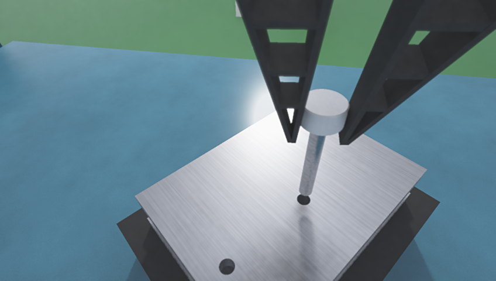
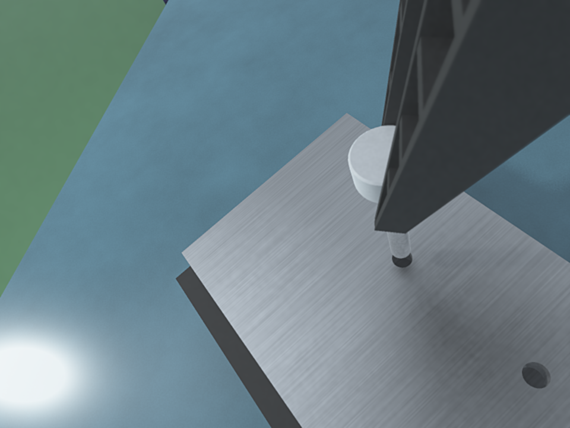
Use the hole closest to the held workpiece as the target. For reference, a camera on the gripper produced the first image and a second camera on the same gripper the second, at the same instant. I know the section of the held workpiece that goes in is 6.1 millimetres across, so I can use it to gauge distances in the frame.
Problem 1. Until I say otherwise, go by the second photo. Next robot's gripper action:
It's lined up and straight, so push it straight in.
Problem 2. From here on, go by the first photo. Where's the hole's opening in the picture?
[303, 199]
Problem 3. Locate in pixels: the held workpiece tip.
[305, 190]
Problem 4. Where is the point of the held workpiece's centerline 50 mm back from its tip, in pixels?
[324, 102]
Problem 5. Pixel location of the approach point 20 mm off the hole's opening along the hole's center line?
[309, 173]
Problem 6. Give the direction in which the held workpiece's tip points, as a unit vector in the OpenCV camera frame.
[0.02, 0.70, 0.72]
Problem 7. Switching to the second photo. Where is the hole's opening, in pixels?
[402, 258]
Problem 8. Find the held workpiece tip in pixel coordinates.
[400, 249]
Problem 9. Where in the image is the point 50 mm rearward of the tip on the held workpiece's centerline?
[384, 154]
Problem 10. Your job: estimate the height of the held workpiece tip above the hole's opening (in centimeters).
0.7 cm
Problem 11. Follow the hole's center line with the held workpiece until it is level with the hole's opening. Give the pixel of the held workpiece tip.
[402, 258]
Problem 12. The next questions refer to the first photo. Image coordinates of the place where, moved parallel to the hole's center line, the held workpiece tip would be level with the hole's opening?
[303, 199]
